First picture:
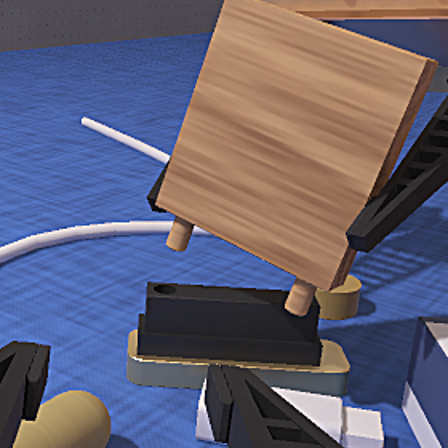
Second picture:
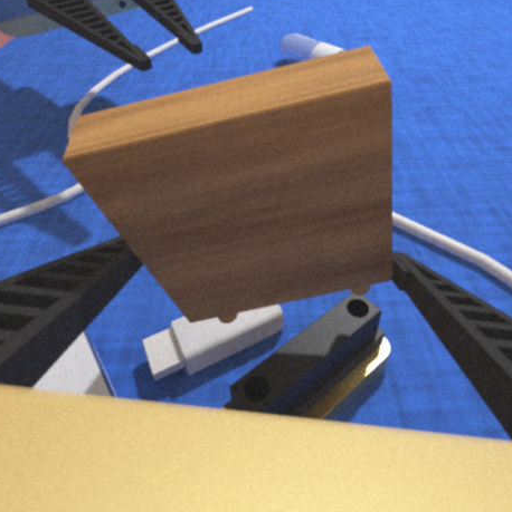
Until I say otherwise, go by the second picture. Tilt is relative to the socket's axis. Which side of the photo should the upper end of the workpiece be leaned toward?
The right.
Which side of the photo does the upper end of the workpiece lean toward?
The left.
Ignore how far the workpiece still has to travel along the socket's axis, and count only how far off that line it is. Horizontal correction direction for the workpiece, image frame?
right
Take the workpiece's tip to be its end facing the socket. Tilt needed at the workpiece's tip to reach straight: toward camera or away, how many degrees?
Toward, 10°
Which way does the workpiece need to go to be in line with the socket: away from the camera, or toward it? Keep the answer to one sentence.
It needs to go toward the camera.
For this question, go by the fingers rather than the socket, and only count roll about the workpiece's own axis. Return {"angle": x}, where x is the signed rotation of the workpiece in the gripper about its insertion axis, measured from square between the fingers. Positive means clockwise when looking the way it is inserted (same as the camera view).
{"angle": -11}
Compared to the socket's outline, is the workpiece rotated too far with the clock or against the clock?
with
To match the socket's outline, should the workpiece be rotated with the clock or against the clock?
against
